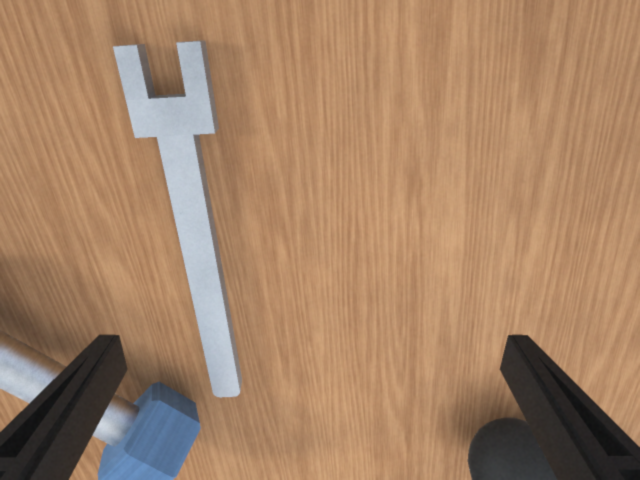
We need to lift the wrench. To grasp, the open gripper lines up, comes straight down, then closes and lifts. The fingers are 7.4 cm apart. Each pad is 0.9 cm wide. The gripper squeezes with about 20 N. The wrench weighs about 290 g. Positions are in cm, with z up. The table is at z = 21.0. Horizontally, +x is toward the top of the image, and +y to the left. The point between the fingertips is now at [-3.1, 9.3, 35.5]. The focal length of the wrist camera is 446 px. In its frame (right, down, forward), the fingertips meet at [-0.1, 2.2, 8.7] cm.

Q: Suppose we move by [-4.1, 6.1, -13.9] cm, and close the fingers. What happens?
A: It's held firmly, and lifts cleanly.
